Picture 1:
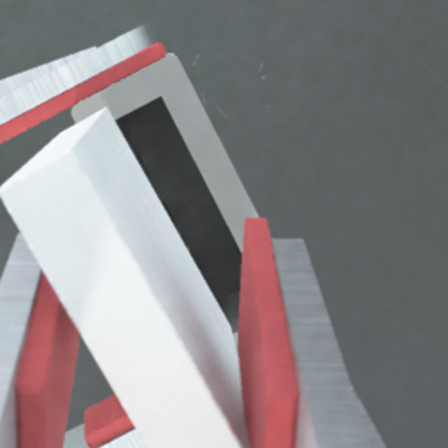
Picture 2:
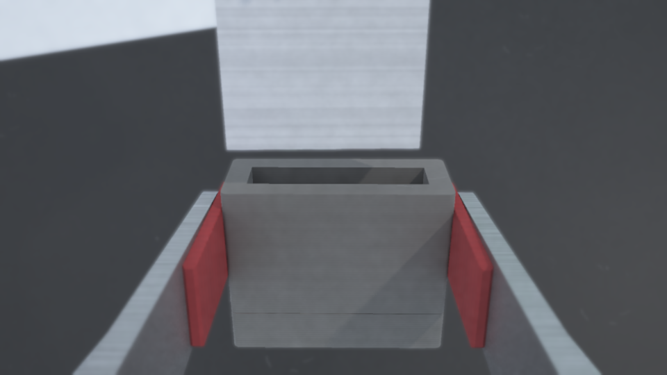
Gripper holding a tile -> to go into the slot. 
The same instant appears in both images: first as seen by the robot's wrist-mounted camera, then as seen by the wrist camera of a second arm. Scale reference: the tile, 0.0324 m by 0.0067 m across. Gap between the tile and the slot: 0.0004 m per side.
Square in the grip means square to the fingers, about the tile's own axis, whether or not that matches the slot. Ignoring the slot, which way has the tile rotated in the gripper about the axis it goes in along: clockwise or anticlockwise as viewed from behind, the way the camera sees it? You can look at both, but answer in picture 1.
anticlockwise
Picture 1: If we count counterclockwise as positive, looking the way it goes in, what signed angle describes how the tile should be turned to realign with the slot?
-2°
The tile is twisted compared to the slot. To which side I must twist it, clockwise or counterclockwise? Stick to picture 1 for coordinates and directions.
Clockwise
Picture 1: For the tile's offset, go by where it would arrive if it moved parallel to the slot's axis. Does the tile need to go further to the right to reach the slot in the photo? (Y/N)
Y
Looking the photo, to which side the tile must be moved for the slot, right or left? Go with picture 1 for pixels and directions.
Right
